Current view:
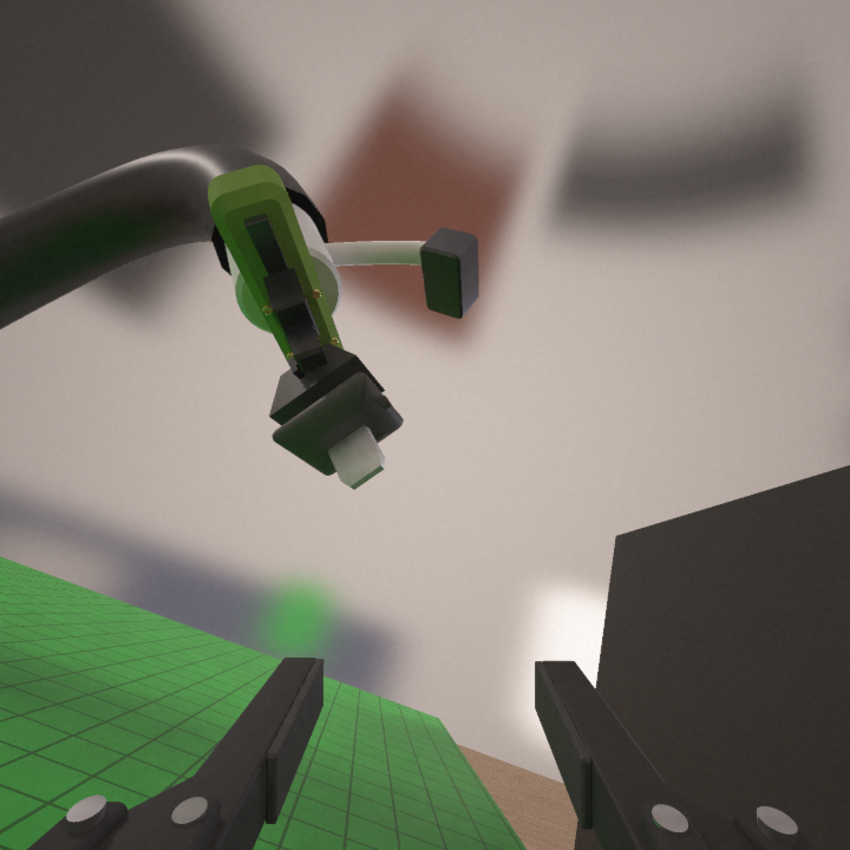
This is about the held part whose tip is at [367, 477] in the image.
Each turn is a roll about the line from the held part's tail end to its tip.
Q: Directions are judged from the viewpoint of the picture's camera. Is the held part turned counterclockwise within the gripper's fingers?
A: yes
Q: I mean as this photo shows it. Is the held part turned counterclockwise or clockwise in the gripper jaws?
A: counterclockwise
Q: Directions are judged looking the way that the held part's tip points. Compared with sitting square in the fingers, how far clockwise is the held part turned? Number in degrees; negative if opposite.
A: 16
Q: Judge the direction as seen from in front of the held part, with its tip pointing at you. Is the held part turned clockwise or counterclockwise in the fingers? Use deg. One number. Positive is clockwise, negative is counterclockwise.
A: -16
